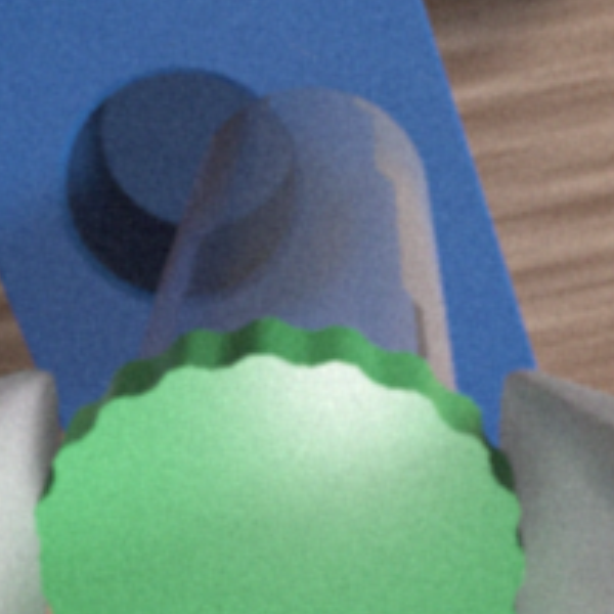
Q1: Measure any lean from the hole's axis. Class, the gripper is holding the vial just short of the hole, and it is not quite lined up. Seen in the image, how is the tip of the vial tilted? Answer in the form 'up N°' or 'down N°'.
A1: up 5.5°

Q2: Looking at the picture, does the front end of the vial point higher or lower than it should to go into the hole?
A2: higher

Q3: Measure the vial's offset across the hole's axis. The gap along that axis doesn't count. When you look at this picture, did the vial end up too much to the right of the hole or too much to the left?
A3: right

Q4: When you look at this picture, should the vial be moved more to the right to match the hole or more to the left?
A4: left

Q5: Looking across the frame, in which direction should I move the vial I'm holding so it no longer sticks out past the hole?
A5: To the left.

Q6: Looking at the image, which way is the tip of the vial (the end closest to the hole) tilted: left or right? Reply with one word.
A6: right
